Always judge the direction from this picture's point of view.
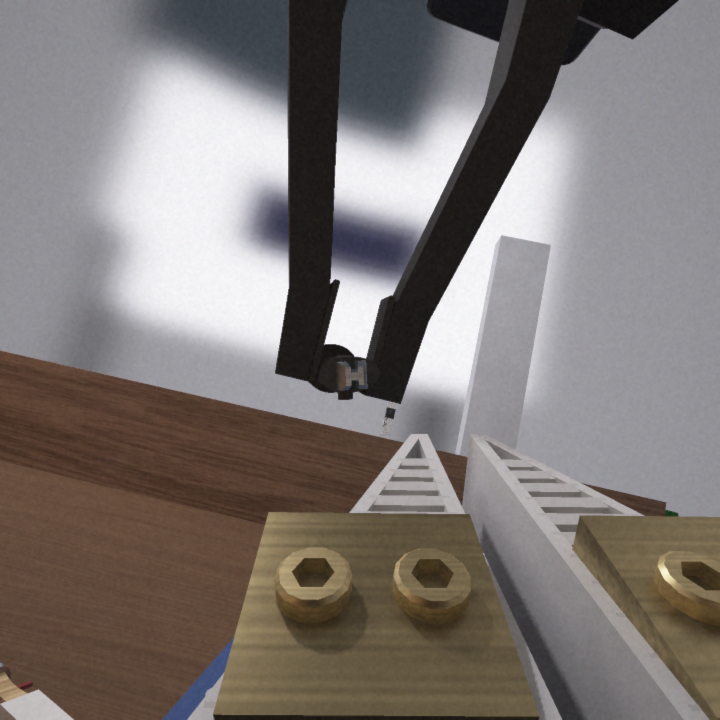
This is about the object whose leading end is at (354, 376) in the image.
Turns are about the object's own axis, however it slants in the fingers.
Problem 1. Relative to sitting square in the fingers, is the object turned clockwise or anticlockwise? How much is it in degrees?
17° anticlockwise

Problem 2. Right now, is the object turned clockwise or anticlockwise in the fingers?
Anticlockwise
